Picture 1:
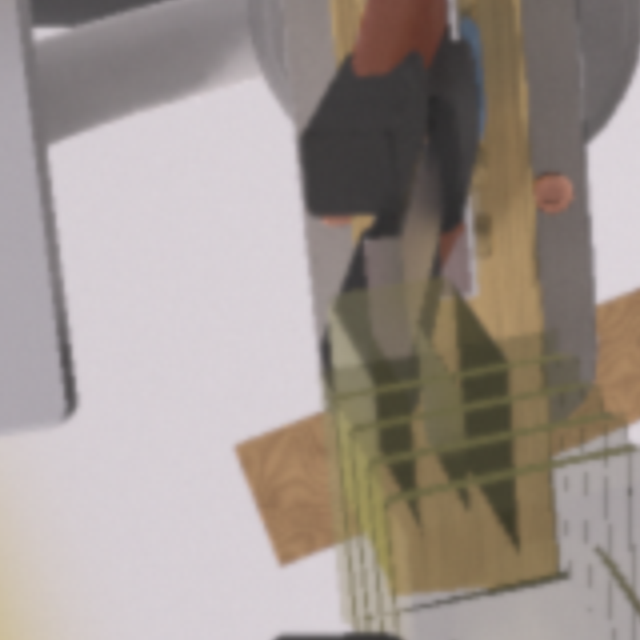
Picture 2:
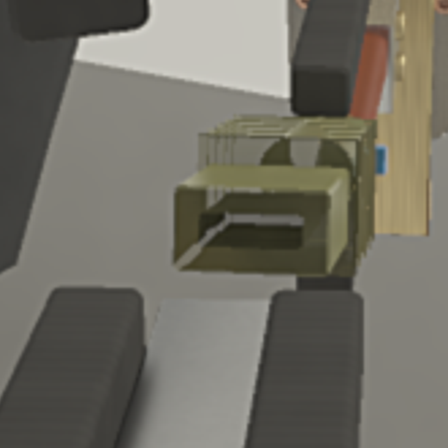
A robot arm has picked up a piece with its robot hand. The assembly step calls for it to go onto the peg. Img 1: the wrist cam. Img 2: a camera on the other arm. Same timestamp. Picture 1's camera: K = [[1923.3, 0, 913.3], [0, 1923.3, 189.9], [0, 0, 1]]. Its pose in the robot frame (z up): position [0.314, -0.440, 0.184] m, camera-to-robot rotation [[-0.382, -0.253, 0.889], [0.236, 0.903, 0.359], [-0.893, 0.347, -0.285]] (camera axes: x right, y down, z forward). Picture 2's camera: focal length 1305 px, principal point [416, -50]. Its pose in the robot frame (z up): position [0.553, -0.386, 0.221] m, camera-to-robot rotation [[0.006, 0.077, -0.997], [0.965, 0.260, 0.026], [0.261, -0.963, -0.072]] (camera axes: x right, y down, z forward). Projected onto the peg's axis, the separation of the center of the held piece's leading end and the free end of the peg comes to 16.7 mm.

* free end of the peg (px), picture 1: [387, 298]
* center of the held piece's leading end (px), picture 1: [397, 385]
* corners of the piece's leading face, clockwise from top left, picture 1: [325, 293], [450, 273], [464, 471], [344, 496]
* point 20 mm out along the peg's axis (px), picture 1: [358, 400]
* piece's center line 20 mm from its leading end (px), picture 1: [480, 528]
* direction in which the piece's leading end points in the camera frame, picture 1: [-0.46, -0.32, 0.83]
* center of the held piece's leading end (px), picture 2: [250, 231]
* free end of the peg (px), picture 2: [220, 314]
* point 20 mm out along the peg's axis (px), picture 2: [249, 194]
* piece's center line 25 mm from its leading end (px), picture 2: [296, 185]
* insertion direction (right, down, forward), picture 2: [0.01, 0.30, -0.96]
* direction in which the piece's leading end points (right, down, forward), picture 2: [-0.08, -0.01, -1.00]
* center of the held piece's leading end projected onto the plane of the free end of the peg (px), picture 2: [226, 336]
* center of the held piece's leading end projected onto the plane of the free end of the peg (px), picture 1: [417, 302]

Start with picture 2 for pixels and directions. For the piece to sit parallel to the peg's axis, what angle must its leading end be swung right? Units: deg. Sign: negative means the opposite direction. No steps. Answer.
9

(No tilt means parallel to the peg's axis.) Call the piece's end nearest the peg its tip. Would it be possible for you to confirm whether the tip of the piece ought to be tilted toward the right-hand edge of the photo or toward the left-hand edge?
It ought to be tilted toward the right-hand edge.

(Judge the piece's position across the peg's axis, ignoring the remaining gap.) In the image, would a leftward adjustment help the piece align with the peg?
Yes

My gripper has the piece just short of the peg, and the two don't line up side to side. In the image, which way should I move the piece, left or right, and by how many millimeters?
Left, 1 mm

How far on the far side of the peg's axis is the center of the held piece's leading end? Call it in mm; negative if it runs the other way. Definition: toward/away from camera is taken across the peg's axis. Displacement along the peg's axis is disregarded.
2

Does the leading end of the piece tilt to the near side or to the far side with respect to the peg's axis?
near side

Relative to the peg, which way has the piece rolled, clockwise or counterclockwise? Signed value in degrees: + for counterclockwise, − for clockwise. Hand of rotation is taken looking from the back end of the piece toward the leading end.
0

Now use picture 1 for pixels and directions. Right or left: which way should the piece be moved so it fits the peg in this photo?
left

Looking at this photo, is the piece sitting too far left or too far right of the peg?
It's sitting too far right.
